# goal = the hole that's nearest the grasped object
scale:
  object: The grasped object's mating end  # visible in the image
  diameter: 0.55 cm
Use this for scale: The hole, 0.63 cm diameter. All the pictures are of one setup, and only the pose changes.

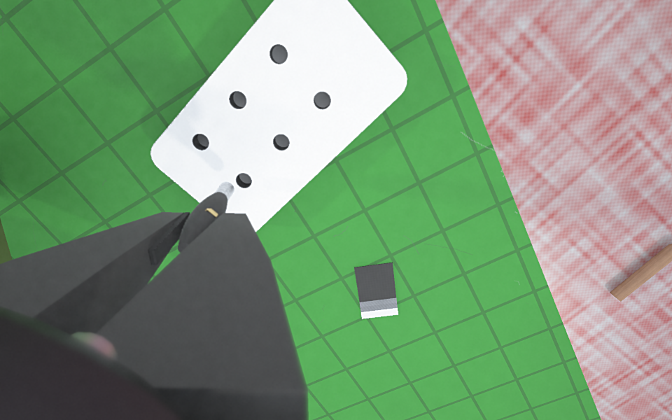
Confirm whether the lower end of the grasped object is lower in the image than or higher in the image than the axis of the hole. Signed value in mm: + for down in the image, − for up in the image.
0.1
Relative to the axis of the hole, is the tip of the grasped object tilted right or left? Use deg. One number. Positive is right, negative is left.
1
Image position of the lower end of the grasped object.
(227, 188)
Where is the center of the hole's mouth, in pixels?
(243, 180)
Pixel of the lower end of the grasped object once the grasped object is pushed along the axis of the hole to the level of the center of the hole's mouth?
(233, 180)
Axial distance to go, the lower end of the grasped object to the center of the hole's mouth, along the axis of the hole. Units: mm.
8.5 mm

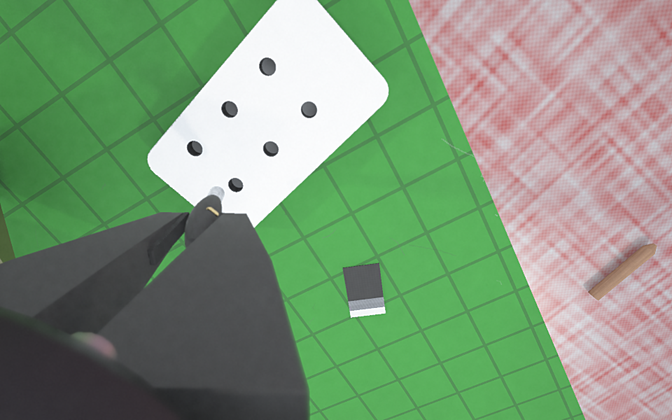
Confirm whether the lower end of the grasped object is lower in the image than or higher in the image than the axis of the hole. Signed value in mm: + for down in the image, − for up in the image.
-2.2
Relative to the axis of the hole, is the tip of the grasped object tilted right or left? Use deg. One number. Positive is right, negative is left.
-8
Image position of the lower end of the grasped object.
(217, 192)
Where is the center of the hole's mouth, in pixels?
(235, 185)
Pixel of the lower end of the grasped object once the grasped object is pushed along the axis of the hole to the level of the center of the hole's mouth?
(228, 179)
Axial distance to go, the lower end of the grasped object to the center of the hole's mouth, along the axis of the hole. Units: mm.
15.4 mm

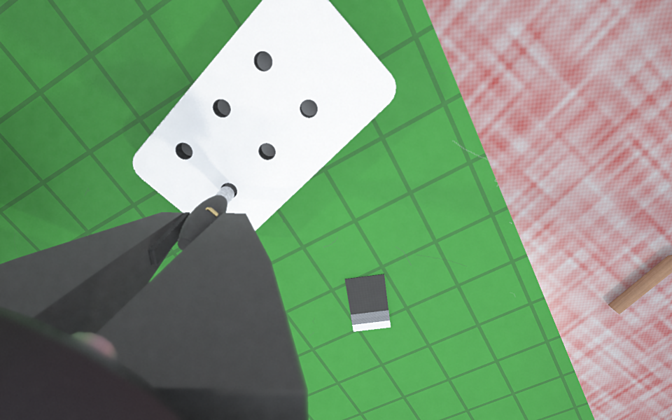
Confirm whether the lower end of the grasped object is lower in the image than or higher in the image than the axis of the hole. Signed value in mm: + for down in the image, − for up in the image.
0.0
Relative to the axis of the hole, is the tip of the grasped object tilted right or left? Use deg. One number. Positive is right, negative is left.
0
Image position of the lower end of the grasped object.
(226, 193)
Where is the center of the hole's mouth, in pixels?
(228, 190)
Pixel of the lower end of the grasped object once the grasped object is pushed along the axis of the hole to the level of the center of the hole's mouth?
(228, 190)
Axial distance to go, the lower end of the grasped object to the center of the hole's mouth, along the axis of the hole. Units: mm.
2.7 mm

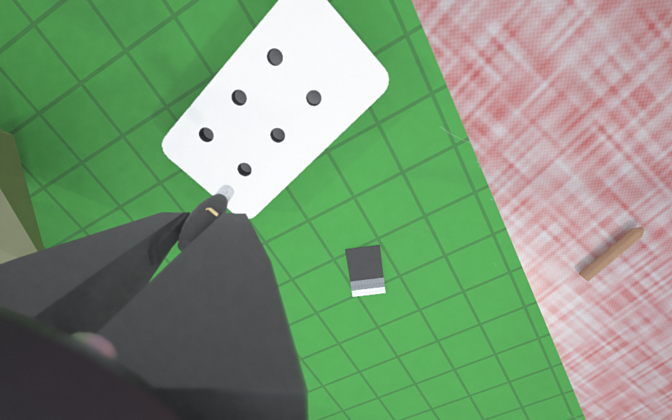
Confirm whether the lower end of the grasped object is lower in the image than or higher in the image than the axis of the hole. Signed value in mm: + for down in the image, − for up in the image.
-0.2
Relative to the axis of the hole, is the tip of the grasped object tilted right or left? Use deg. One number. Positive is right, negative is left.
0
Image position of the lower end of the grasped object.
(227, 191)
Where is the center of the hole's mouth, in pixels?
(244, 169)
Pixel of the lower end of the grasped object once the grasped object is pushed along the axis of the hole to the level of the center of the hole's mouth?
(244, 169)
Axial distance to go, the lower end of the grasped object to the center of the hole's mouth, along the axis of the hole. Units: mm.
26.9 mm

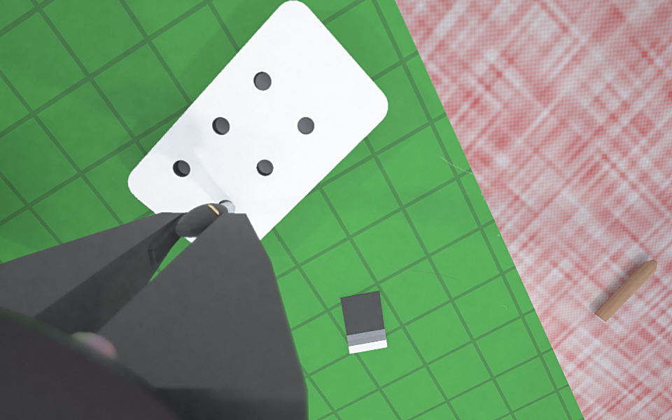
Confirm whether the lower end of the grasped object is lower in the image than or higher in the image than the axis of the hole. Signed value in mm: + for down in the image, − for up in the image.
0.0
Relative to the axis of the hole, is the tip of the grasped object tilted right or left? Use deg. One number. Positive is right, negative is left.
4
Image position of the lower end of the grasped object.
(228, 208)
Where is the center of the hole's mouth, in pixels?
(225, 207)
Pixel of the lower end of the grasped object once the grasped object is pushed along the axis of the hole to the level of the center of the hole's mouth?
(229, 207)
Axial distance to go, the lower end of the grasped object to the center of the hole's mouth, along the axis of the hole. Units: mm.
1.3 mm

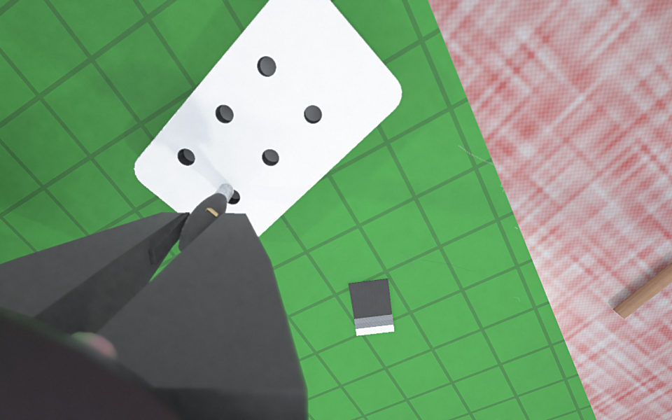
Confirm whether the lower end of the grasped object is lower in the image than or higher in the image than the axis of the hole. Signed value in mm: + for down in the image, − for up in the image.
-2.7
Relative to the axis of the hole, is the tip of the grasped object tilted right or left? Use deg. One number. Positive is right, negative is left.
0
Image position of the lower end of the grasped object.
(226, 190)
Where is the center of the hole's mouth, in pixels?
(231, 196)
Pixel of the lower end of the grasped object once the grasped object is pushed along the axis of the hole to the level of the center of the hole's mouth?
(226, 189)
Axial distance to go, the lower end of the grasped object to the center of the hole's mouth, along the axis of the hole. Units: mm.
0.2 mm

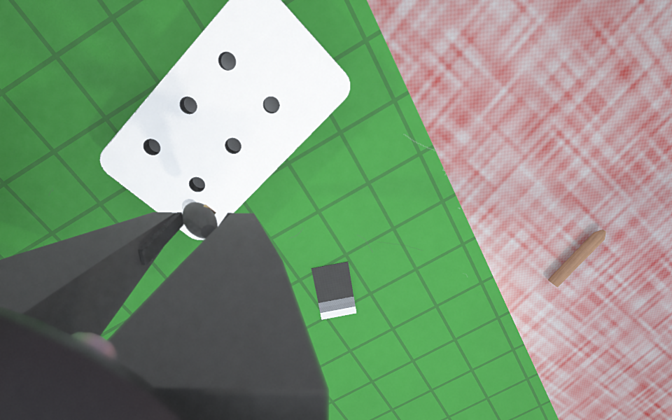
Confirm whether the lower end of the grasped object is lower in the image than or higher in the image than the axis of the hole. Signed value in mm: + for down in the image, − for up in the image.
4.4
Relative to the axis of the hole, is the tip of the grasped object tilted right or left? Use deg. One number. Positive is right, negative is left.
-22
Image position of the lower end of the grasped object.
(189, 206)
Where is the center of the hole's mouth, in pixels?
(197, 184)
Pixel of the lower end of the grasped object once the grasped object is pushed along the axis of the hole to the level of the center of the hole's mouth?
(198, 195)
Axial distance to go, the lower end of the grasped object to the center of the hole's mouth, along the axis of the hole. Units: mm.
12.9 mm

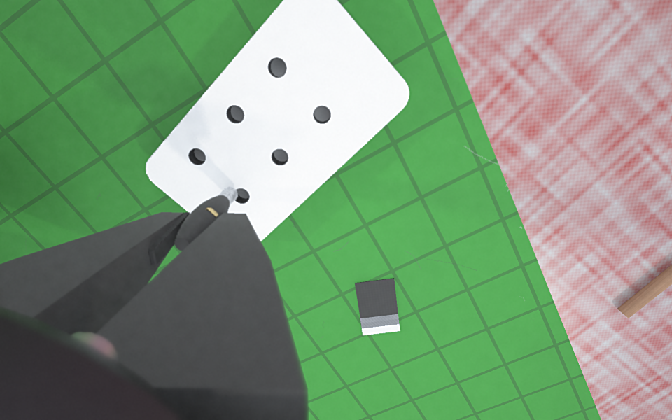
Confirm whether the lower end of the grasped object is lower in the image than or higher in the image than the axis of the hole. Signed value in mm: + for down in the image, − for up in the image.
-1.8
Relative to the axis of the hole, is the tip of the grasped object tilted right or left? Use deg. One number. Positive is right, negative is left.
3
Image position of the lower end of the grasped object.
(230, 193)
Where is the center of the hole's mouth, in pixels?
(241, 196)
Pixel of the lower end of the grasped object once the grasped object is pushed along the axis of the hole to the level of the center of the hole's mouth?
(232, 191)
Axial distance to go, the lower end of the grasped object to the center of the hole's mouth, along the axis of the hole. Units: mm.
2.4 mm
